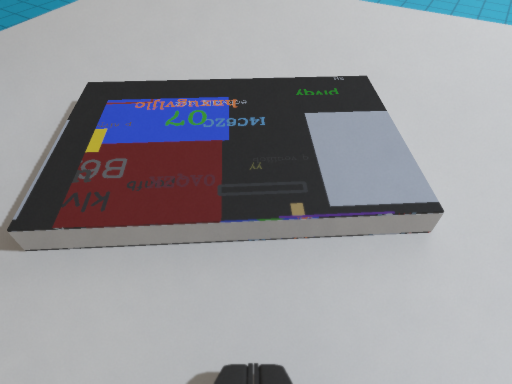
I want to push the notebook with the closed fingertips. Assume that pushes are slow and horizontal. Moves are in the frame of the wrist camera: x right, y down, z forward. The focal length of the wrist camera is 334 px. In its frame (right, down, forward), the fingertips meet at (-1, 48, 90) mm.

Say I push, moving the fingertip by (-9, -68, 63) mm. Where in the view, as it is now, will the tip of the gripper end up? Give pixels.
(234, 146)

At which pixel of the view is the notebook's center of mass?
(231, 145)

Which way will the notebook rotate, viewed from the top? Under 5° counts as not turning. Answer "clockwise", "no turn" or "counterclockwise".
no turn
